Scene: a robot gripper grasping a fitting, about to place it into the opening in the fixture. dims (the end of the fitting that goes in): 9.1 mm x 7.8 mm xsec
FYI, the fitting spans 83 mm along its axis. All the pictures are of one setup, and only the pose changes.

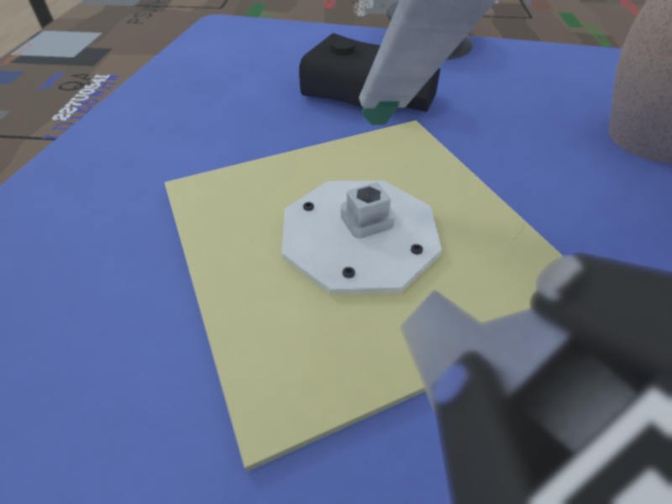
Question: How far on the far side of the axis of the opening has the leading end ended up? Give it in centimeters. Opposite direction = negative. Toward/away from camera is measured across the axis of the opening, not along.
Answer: 0.19

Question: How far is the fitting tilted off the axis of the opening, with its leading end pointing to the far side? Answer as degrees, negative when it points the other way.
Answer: 21

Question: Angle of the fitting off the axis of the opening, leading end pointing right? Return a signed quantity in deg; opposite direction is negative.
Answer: -20

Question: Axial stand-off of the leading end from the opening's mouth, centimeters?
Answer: 2.88 cm

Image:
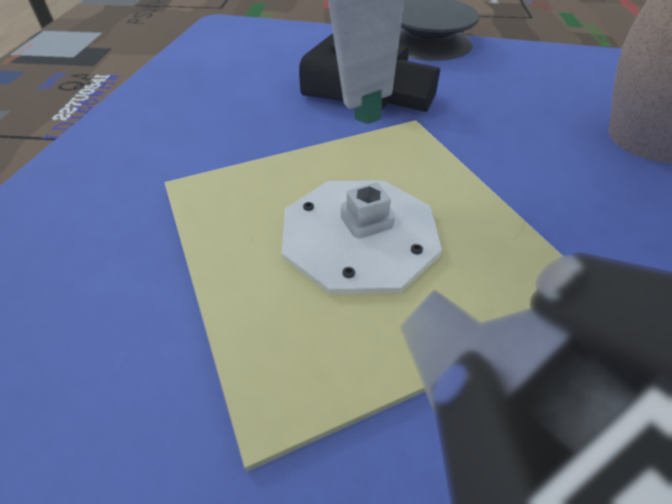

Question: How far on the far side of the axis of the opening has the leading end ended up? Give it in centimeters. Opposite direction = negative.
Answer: 0.37

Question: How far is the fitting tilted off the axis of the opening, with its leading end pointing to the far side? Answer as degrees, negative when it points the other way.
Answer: 7

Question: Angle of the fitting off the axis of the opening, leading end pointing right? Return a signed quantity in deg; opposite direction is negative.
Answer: 3

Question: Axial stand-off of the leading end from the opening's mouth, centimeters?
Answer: 2.74 cm

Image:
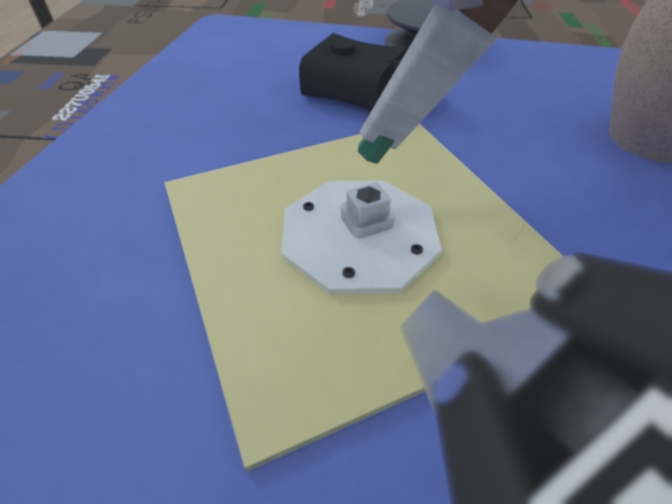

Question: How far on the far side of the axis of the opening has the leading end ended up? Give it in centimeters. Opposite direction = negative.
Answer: 0.23

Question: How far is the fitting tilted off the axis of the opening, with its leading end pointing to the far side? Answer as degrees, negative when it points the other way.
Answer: -8

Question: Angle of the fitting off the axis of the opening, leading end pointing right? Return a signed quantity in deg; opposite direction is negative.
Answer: -31

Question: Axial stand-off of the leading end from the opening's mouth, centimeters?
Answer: 1.43 cm

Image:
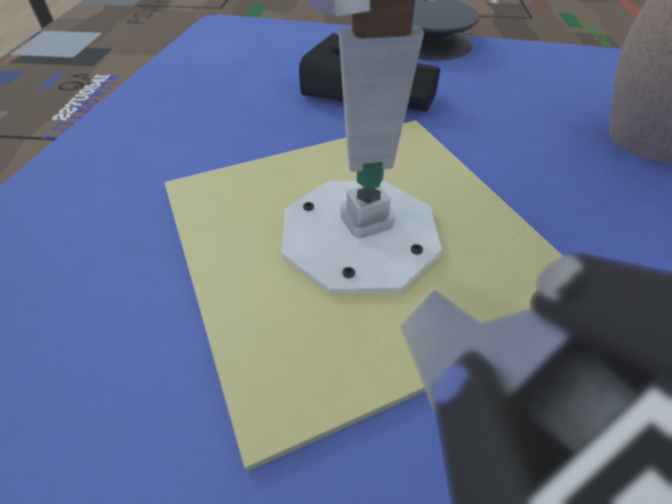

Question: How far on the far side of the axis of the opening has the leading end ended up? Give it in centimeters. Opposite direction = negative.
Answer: 0.00

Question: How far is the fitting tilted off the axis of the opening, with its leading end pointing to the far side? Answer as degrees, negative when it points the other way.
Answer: -1

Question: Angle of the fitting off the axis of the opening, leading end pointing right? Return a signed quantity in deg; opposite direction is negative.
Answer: 0

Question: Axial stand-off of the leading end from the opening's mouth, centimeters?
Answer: 0.56 cm

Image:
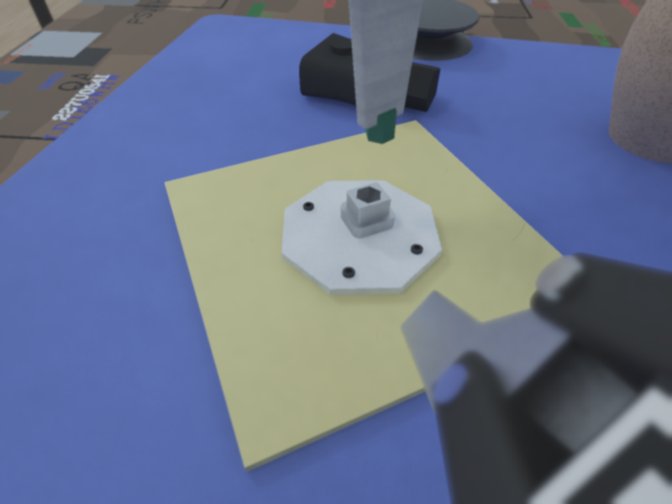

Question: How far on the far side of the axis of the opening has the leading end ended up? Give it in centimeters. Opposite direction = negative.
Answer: -0.32

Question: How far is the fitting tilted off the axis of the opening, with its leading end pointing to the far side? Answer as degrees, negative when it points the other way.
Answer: 1

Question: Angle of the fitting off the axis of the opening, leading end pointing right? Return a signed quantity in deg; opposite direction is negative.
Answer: 1

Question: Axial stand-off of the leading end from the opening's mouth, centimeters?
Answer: 2.49 cm

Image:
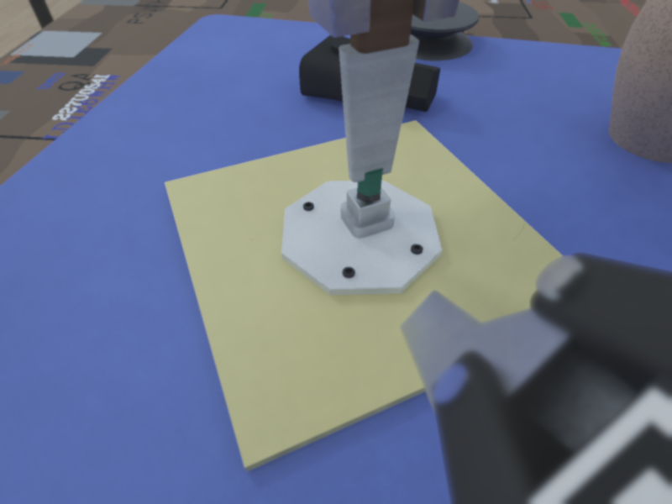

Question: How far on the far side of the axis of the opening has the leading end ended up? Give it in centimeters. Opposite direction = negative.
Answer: 0.00

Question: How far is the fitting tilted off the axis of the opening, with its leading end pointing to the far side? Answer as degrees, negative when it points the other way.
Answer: 0

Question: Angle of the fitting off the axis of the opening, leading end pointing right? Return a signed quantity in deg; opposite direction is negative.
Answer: 0

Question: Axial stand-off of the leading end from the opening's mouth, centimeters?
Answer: 0.27 cm

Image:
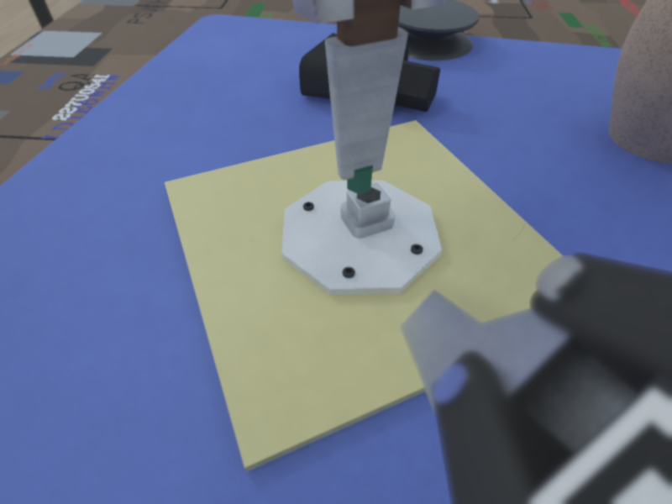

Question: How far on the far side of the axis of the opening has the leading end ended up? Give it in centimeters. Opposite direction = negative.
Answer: -0.23

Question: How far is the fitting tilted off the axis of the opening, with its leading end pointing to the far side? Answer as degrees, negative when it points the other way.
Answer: 0

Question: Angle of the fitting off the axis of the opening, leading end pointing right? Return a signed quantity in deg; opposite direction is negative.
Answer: 0

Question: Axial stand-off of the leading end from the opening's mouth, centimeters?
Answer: 0.53 cm

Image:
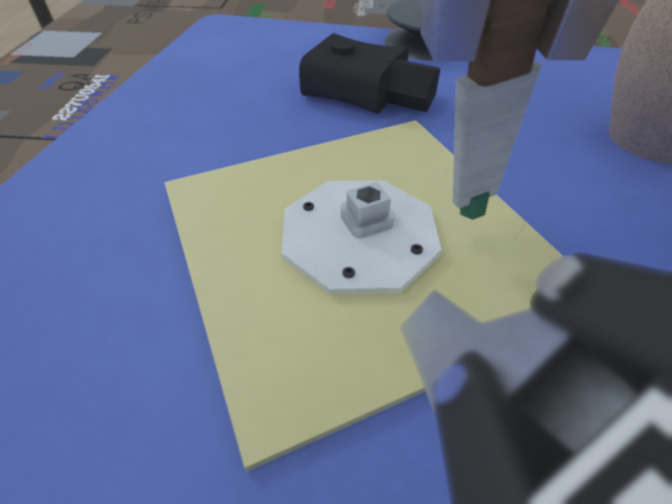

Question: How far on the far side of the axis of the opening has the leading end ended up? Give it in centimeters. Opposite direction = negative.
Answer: -0.04

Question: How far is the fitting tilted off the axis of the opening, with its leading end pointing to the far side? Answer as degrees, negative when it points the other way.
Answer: 4

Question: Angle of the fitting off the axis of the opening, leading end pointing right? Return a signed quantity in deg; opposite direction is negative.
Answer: 5

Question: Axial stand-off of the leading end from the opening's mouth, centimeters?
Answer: 0.06 cm
